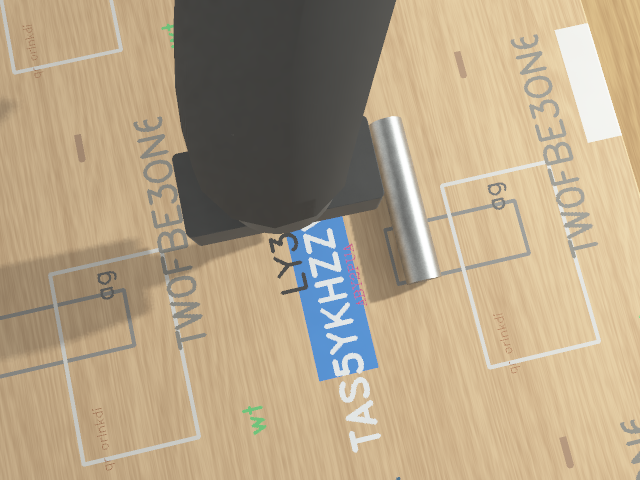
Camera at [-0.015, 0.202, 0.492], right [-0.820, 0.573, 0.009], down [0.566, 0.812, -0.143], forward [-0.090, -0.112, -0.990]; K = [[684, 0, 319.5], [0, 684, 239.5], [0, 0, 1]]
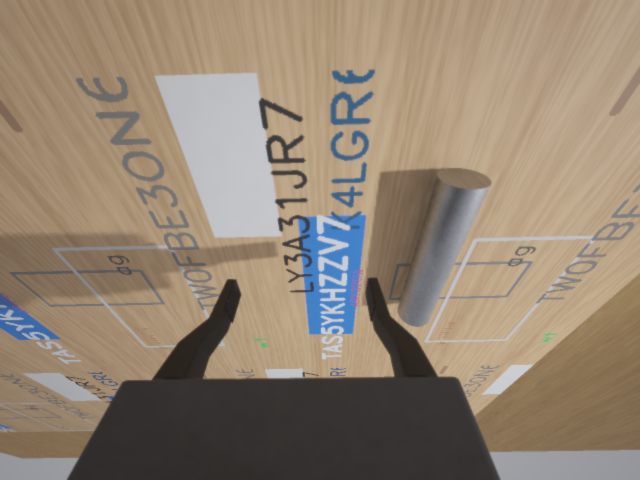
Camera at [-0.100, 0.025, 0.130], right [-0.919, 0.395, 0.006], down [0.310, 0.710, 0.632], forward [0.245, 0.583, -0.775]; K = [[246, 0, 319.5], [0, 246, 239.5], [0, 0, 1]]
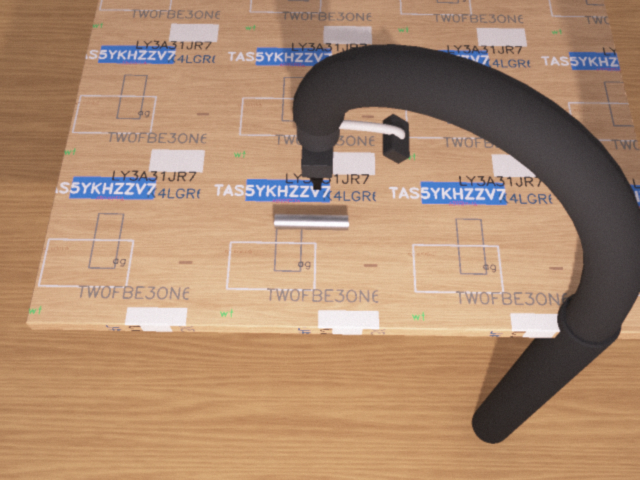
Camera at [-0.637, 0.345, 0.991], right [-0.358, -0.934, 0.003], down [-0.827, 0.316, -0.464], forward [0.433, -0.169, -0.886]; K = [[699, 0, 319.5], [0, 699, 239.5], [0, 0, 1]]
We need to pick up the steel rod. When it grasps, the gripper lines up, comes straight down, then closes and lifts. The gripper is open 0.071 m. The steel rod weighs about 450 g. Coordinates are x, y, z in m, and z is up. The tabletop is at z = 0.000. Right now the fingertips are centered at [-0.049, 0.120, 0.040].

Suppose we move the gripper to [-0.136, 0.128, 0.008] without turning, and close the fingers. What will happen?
It's held firmly, and lifts cleanly.
